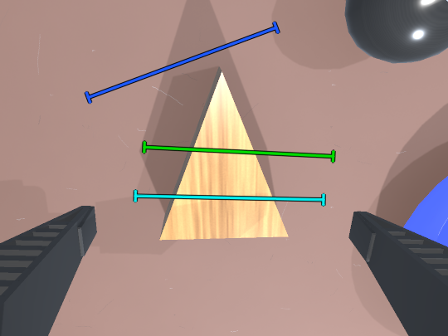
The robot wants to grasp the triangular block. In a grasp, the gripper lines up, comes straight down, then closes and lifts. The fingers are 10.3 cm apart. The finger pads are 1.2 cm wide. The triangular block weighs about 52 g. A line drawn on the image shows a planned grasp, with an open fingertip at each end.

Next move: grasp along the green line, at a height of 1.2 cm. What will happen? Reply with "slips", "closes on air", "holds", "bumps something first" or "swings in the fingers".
holds
